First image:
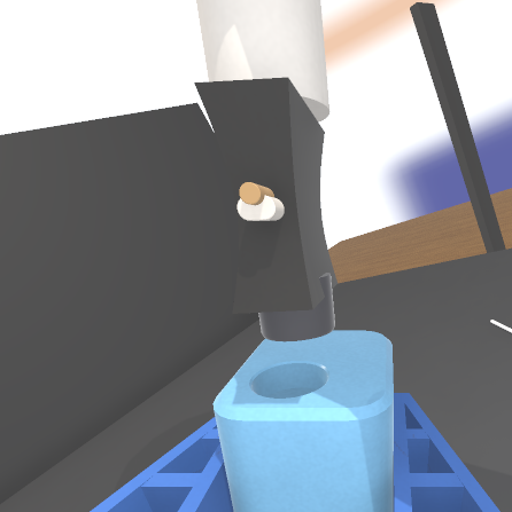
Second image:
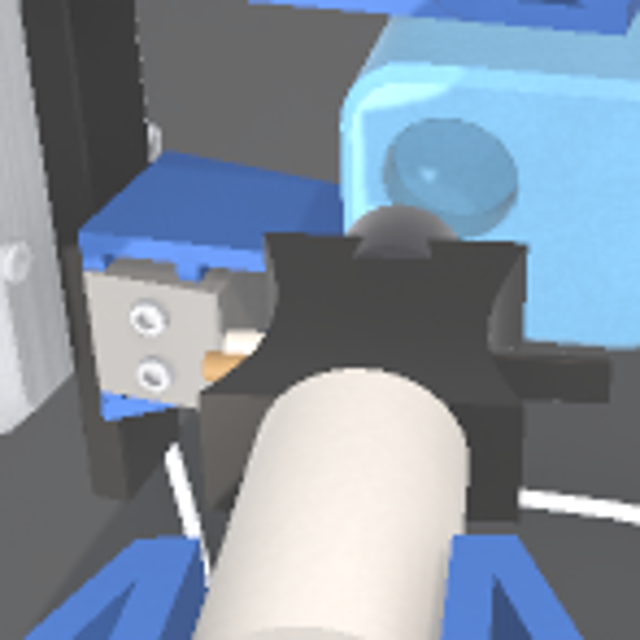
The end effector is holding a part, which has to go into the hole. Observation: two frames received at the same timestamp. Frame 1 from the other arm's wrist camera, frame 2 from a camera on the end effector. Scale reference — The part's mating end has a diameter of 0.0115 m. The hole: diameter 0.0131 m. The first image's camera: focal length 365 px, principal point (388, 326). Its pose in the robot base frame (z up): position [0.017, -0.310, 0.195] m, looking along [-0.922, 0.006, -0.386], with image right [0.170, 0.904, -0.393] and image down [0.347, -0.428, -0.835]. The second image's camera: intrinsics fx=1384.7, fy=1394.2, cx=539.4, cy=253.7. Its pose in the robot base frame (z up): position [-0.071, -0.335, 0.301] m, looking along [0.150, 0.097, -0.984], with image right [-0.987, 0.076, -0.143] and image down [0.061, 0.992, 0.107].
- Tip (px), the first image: (299, 331)
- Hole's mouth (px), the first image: (290, 377)
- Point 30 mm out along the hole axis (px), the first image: (271, 198)
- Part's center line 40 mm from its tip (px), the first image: (265, 40)
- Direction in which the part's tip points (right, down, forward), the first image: [0.05, 0.96, 0.26]
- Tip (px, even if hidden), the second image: (401, 258)
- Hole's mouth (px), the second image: (449, 182)
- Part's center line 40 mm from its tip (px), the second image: (347, 535)
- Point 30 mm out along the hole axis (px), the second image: (389, 355)
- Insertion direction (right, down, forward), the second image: [0.10, -0.49, 0.86]
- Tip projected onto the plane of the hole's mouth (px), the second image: (420, 208)
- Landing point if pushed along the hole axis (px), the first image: (304, 385)
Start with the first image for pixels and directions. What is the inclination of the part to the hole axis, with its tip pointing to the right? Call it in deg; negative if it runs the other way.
1
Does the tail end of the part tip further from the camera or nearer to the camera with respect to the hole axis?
Further
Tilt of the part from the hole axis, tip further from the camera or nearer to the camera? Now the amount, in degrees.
Nearer, 6°
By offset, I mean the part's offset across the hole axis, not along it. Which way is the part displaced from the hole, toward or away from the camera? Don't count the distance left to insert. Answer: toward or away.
toward
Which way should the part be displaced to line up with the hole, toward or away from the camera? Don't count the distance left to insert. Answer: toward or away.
away
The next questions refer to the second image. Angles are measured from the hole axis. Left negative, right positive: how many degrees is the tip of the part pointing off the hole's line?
-4°
